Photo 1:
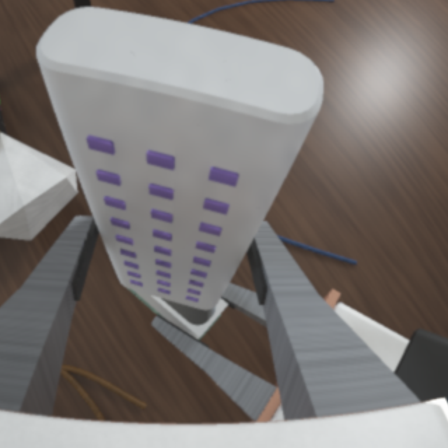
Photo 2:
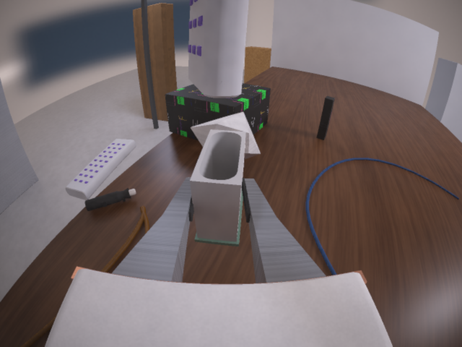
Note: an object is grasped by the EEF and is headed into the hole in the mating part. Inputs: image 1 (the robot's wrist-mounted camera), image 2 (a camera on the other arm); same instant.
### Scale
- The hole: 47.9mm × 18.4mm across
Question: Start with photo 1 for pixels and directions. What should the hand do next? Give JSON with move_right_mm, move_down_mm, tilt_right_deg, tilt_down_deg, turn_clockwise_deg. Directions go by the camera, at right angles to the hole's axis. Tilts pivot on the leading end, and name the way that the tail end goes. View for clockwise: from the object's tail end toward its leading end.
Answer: {"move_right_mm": 3.4, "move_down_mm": -4.7, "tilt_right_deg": 0, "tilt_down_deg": 3, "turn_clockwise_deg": 25}
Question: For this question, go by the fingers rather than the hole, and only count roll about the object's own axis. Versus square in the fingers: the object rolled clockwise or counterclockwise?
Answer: clockwise
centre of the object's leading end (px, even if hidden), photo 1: (169, 282)
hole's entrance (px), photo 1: (175, 288)
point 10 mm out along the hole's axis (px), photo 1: (176, 284)
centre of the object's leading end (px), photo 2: (210, 85)
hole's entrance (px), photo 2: (222, 151)
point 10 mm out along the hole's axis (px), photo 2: (222, 135)
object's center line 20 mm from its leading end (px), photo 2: (212, 43)
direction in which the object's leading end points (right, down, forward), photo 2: [-0.06, 0.81, 0.58]
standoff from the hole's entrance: 3.57 cm
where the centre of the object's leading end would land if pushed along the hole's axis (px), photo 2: (211, 151)
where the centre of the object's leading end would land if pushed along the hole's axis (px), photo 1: (169, 297)
